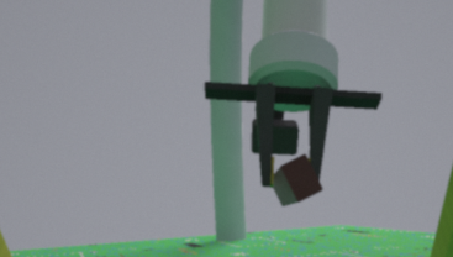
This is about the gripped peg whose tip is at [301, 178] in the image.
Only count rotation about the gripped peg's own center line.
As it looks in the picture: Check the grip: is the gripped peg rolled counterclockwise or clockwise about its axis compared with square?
counterclockwise
